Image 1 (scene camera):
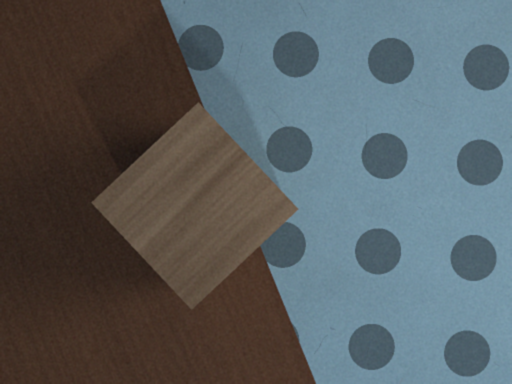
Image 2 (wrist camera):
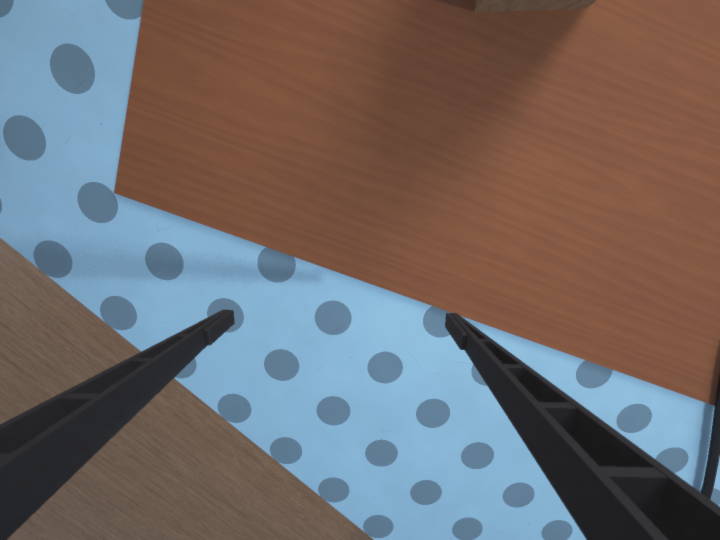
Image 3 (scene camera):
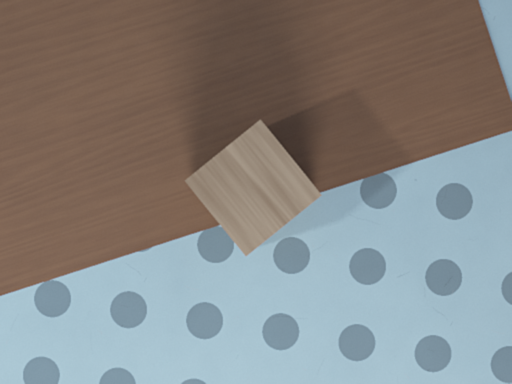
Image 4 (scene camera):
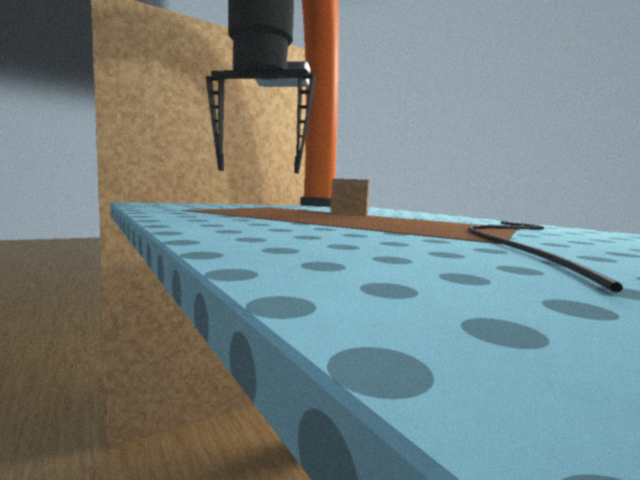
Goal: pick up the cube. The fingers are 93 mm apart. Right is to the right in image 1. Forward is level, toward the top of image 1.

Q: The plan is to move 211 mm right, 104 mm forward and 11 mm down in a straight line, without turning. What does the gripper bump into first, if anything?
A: The cube
